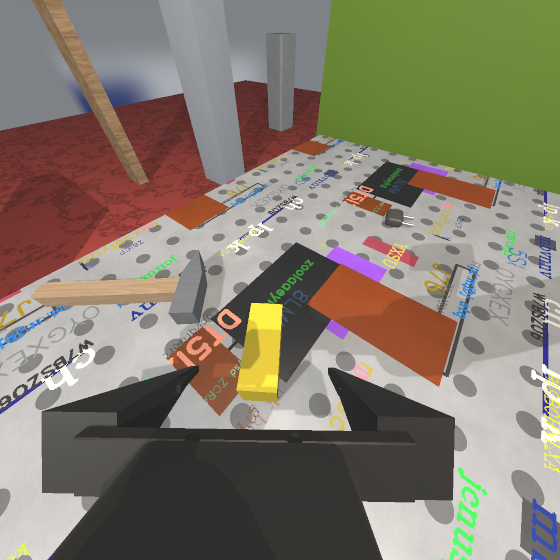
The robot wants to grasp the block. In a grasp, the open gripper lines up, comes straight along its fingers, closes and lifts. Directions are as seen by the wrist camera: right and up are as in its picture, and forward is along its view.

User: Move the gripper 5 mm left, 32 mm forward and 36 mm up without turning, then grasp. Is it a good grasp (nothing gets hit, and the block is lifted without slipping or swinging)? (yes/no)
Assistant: no

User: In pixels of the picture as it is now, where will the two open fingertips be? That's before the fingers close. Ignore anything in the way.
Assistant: (207, 309) and (312, 310)

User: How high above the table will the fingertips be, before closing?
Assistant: 45 mm
